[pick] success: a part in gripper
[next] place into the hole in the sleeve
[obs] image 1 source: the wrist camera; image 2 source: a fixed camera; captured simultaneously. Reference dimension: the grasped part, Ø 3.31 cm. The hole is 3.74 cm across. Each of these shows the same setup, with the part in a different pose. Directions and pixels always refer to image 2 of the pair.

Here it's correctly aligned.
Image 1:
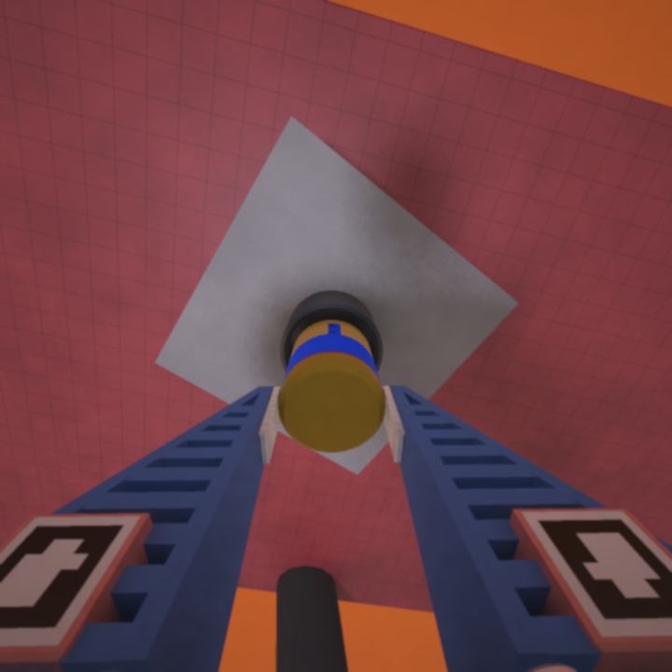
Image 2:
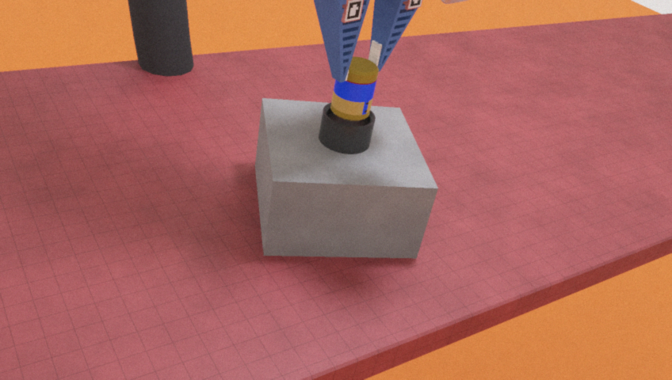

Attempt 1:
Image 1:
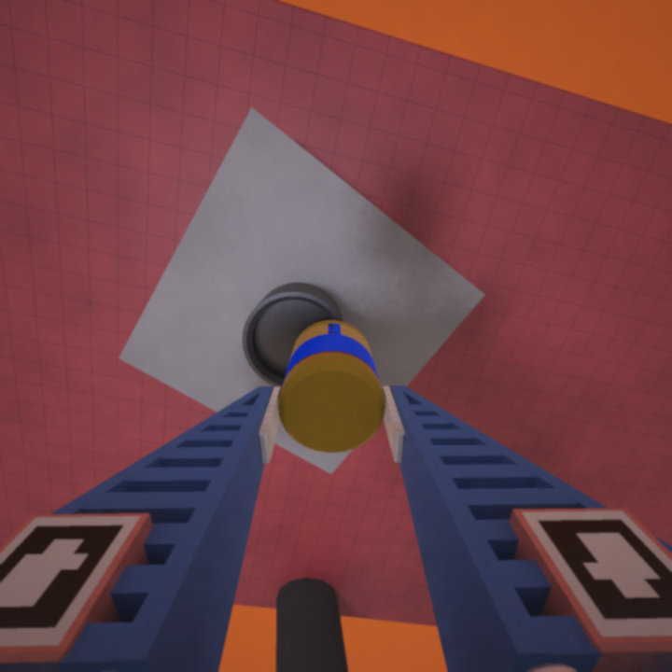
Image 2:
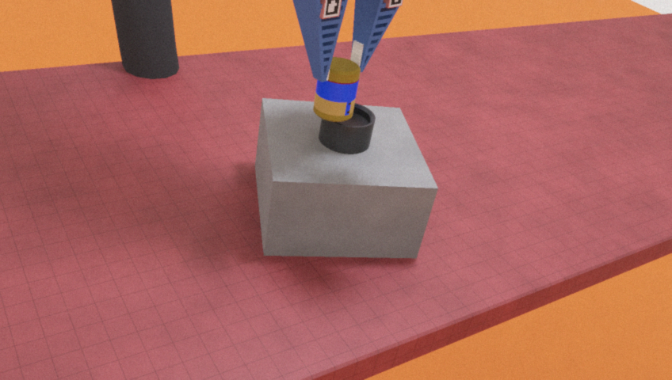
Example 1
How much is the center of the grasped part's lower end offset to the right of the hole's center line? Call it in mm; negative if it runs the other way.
-13.8
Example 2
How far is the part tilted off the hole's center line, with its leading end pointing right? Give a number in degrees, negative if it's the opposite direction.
1
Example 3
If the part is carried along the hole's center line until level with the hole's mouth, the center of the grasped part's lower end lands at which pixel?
[332, 115]
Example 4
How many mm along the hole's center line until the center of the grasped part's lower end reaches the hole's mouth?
1.8 mm

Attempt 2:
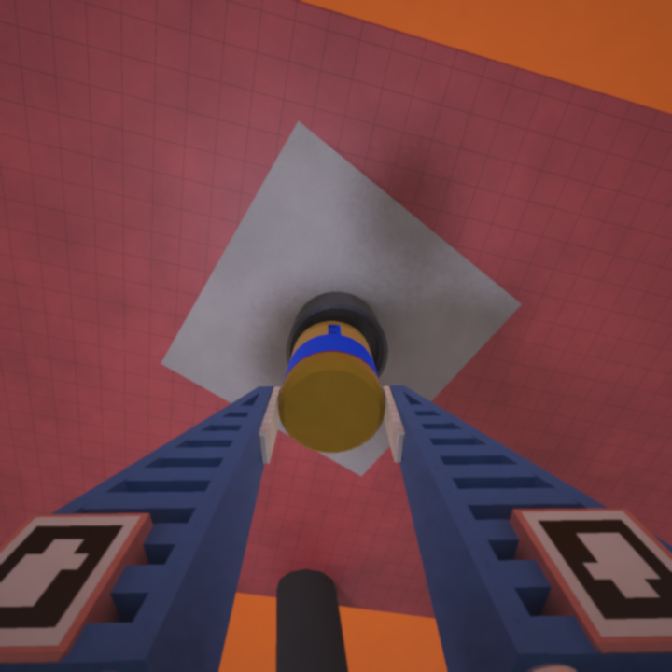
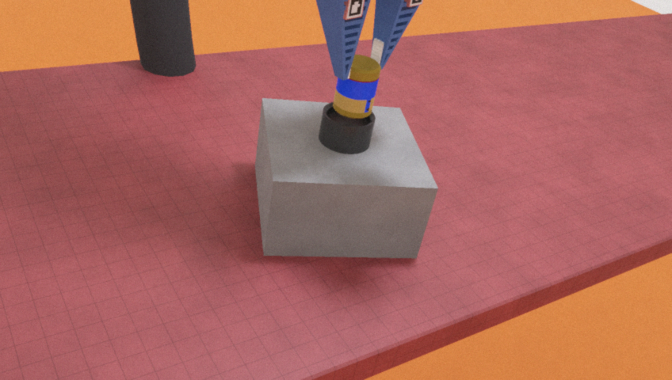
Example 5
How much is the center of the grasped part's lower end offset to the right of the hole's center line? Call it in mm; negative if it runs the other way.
1.5
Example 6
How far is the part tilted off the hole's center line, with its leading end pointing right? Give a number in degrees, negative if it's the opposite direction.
0
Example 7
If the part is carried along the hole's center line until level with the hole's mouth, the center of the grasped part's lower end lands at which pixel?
[351, 113]
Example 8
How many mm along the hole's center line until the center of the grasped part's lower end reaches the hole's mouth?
2.9 mm

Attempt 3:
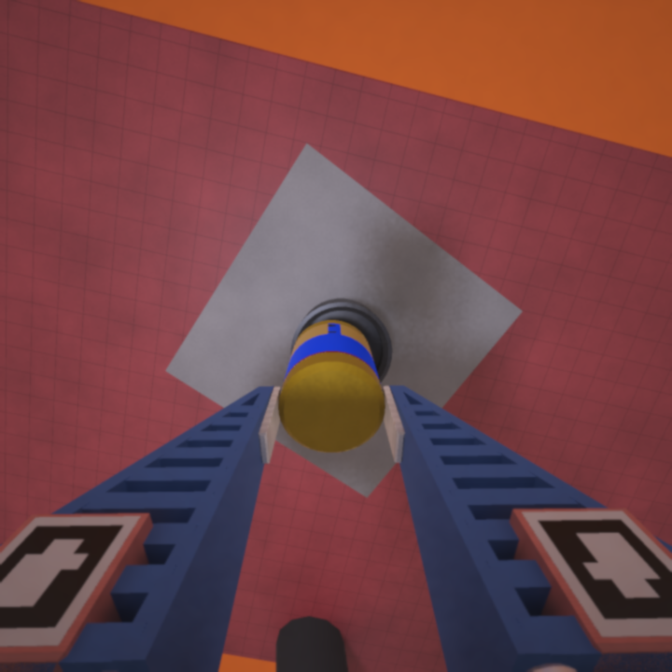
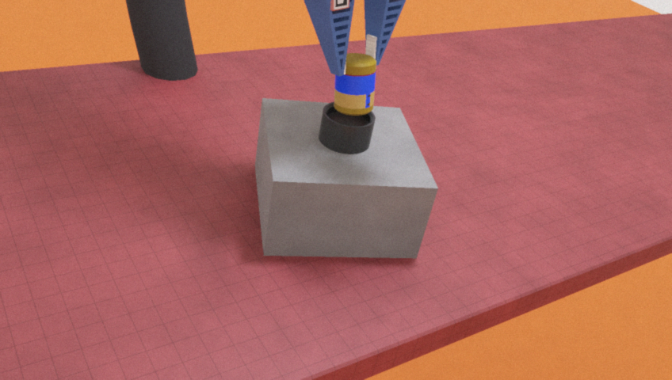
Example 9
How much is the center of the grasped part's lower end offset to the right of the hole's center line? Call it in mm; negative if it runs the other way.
2.8
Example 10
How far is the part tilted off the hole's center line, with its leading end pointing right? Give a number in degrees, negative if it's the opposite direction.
8
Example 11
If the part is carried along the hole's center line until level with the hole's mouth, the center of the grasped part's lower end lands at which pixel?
[352, 112]
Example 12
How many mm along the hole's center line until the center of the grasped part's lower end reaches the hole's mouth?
3.5 mm
